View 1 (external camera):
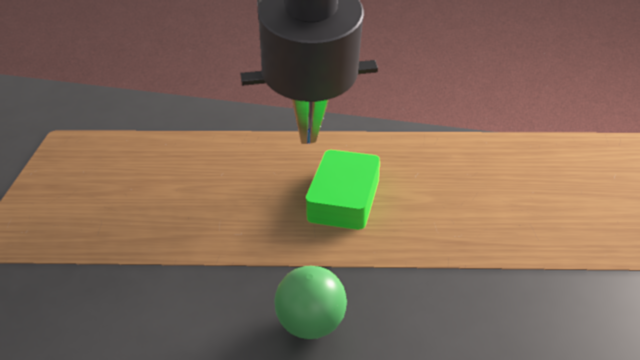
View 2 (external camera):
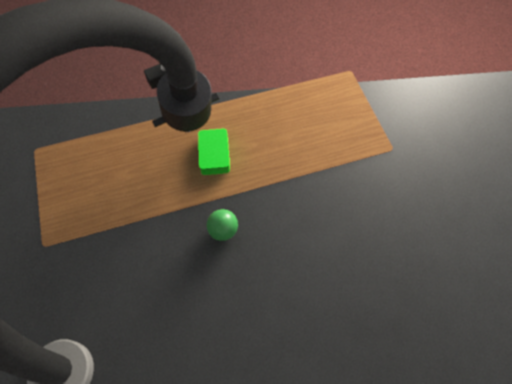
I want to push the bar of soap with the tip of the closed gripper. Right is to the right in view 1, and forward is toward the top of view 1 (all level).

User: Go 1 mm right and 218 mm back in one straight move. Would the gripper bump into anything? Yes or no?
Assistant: Yes
